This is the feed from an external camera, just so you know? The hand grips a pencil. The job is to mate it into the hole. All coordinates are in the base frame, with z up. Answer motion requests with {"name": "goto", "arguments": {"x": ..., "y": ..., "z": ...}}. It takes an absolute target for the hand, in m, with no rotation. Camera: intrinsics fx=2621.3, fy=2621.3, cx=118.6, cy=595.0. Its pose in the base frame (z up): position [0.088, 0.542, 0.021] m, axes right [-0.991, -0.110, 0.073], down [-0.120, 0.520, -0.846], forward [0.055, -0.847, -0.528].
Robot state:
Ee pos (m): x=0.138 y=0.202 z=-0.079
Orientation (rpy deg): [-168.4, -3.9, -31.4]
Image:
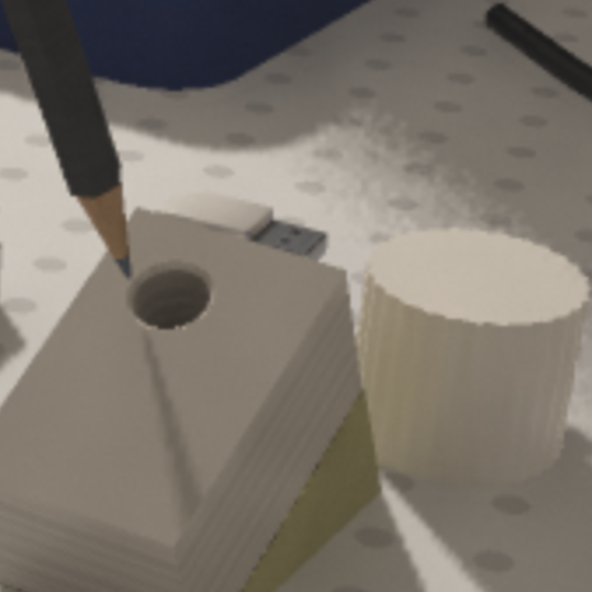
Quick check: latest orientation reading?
[-168.4, -3.9, -31.4]
